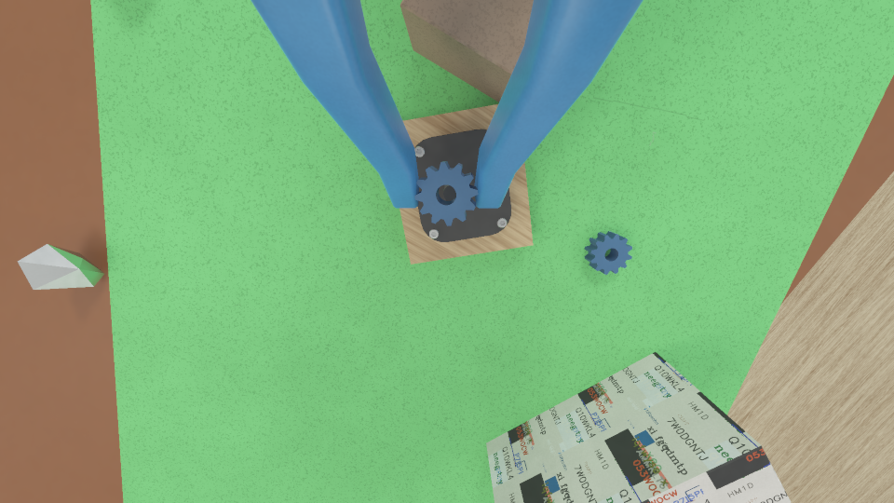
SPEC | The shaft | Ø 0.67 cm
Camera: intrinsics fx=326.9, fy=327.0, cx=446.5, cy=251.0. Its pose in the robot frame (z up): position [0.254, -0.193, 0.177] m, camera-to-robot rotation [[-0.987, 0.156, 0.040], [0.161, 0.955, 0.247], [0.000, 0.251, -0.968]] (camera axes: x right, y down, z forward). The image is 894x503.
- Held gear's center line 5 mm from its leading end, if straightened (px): (448, 192)
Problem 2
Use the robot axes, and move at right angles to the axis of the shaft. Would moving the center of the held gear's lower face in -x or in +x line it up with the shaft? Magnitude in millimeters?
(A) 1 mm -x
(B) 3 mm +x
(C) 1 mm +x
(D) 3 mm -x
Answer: A
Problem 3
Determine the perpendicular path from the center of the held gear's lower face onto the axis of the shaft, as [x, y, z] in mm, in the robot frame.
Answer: [-1.4, 1.3, 0.0]
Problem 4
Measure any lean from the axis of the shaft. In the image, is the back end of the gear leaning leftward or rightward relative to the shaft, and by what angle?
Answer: Leftward, 5°
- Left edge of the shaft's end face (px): (443, 193)
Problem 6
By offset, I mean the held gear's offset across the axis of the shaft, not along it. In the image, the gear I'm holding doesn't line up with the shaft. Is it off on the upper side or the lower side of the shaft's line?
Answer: upper
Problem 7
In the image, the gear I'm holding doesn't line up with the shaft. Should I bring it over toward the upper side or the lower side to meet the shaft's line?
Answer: lower
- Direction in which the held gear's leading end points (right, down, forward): [0.08, -0.31, 0.95]
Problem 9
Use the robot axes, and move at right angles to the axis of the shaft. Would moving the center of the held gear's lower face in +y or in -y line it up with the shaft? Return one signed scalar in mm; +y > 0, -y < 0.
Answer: 1
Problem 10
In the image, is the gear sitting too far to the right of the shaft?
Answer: No
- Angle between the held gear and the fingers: 43°
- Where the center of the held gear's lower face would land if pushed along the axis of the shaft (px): (447, 190)
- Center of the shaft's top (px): (452, 193)
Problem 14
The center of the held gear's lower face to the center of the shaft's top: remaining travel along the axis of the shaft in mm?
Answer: Can't tell exactly when looking along the axis: probably 0 to 6 mm. A side view would settle it.
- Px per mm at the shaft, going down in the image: 2.6
